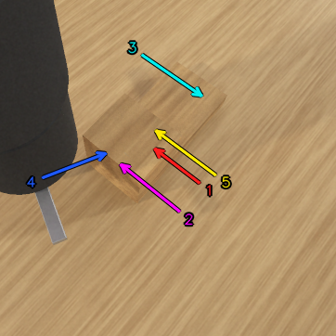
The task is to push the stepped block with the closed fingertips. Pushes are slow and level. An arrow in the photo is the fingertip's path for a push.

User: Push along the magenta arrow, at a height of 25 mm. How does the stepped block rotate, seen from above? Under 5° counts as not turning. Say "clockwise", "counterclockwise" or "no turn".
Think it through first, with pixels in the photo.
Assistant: The push goes from (179, 210) to (121, 164).
In the photo, it goes mostly left.
The center of mass is at (147, 135).
The push's line passes below the center of mass.
Pushing left, below the center of mass, turns it clockwise.
Answer: clockwise
